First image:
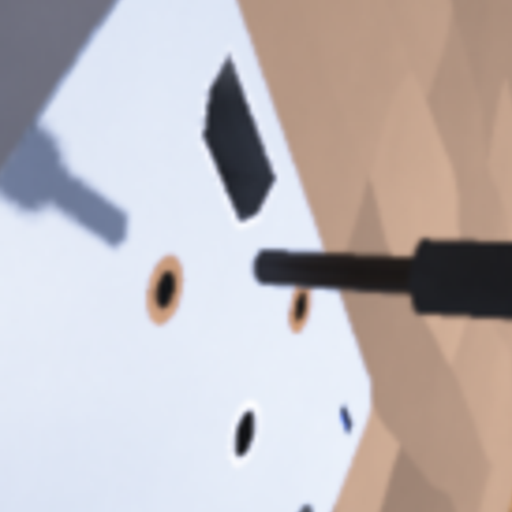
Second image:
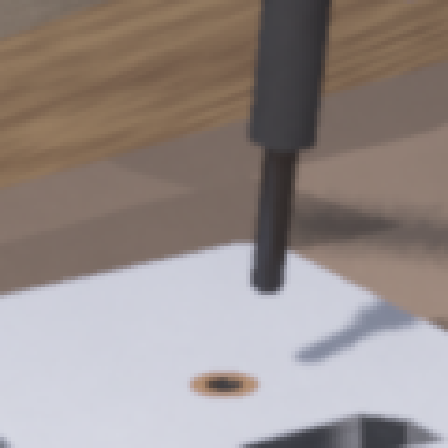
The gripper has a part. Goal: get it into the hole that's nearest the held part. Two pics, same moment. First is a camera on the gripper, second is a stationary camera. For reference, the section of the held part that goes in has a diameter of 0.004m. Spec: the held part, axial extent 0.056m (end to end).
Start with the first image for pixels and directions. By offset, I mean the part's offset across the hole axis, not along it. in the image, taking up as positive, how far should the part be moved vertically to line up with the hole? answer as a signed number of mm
-4.4 mm
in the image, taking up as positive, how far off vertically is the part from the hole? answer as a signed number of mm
+4.4 mm
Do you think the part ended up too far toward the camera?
Yes
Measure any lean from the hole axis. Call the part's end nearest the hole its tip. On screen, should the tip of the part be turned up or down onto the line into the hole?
up
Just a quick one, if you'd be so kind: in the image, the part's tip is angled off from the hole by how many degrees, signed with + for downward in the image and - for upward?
+5°
